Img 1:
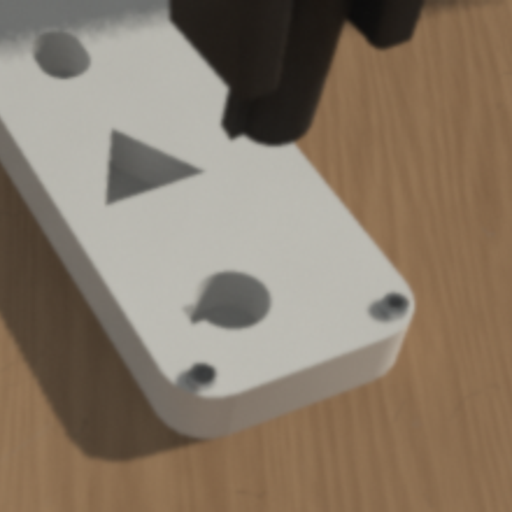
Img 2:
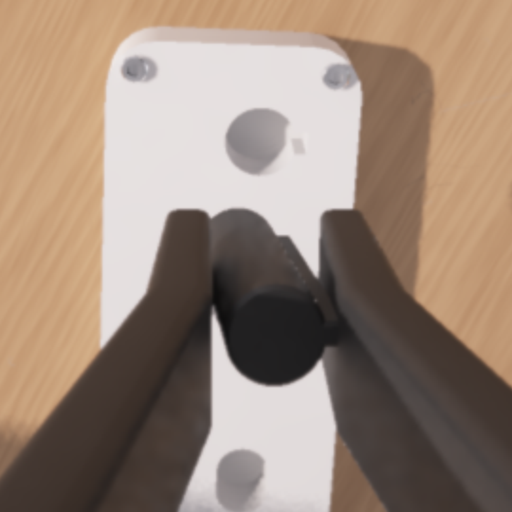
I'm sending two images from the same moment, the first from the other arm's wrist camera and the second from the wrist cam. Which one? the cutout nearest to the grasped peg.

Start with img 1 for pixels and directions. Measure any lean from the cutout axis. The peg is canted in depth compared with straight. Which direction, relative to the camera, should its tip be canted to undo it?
Toward the camera
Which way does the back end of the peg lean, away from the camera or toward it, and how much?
Toward the camera, 11.3 degrees.
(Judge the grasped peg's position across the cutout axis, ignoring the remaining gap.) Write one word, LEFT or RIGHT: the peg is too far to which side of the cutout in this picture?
RIGHT
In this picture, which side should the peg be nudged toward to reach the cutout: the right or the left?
It should be nudged toward the left.
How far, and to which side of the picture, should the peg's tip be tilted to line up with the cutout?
3.2° to the right
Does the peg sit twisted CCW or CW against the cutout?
It sits twisted 2.3° CCW.
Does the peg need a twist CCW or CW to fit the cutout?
It needs a 2.3° twist CW.
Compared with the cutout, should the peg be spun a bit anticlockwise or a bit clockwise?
clockwise
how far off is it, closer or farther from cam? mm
farther, 8.2 mm
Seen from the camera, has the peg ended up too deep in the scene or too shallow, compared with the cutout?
Too deep
